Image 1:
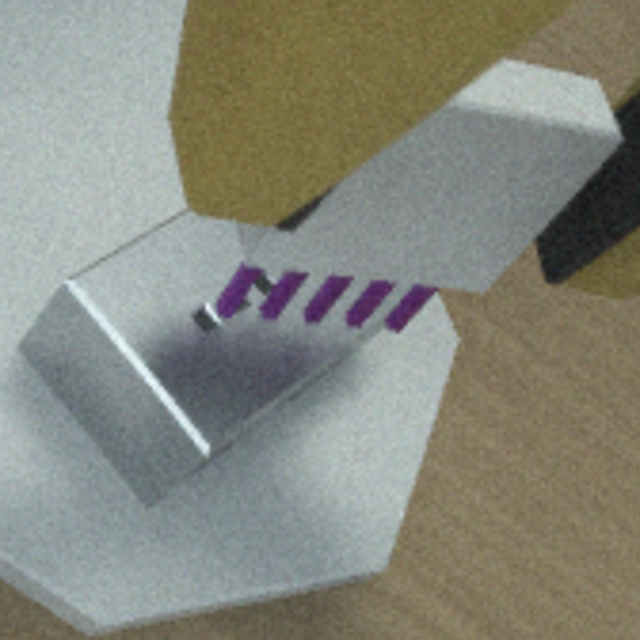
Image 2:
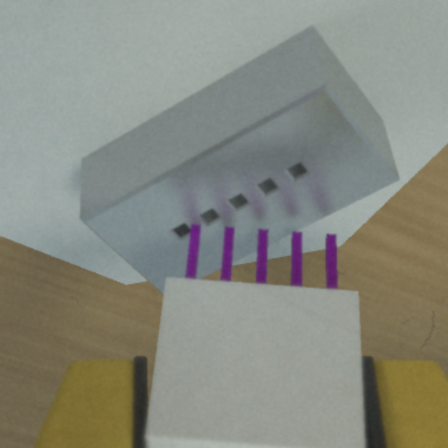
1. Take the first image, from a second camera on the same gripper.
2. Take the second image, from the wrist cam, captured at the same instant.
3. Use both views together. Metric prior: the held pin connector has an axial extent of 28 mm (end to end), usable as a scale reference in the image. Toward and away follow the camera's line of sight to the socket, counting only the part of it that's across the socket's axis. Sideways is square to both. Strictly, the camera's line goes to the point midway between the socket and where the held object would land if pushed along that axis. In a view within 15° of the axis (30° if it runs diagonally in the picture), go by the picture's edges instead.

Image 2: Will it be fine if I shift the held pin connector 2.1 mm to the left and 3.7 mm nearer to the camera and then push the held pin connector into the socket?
No. Tilt the held pin connector's back end 7.5° to the right, pivoting on its tip. Turn it 35.5° anticlockwise, as seen from its back end. Then make that move, and guide it straight in.
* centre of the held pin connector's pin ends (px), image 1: [310, 317]
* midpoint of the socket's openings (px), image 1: [263, 281]
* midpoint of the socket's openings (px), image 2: [238, 202]
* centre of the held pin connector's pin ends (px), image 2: [263, 232]
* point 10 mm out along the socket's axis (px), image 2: [247, 274]
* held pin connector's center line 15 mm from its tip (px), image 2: [258, 345]
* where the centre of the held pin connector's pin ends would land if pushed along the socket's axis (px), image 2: [262, 224]
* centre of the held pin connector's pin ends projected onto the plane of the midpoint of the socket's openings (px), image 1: [302, 325]

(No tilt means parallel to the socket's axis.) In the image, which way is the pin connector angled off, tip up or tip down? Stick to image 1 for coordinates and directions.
Tip down
